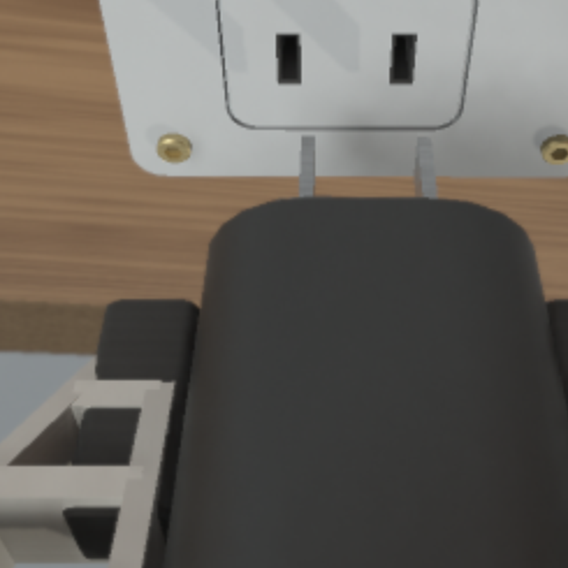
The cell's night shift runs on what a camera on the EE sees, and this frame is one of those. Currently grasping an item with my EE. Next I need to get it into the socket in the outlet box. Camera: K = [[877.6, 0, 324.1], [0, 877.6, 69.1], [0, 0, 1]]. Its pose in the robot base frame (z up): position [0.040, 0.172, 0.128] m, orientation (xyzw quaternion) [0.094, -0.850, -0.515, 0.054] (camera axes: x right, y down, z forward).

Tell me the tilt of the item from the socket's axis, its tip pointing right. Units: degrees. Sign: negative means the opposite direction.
1
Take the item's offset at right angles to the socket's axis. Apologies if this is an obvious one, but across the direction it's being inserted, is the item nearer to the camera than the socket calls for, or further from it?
further
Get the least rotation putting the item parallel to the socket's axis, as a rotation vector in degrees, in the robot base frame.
[0, -1, 0]
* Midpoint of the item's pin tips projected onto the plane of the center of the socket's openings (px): (363, 113)
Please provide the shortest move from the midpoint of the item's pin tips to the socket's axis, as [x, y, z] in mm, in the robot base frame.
[3.9, -7.1, -3.0]
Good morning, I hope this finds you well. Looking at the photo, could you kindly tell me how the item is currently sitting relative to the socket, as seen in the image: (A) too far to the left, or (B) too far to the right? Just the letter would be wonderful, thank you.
B
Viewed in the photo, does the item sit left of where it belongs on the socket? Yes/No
No
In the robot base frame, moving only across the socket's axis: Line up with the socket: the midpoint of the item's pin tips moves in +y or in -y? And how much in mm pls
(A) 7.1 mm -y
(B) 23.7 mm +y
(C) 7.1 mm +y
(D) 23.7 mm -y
A
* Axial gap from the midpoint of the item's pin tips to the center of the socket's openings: 6.5 mm
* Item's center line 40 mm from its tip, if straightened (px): (381, 529)
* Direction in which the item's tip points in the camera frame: [0.02, -0.66, 0.75]
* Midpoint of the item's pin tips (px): (365, 154)
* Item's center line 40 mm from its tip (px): (375, 529)
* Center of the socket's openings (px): (345, 59)
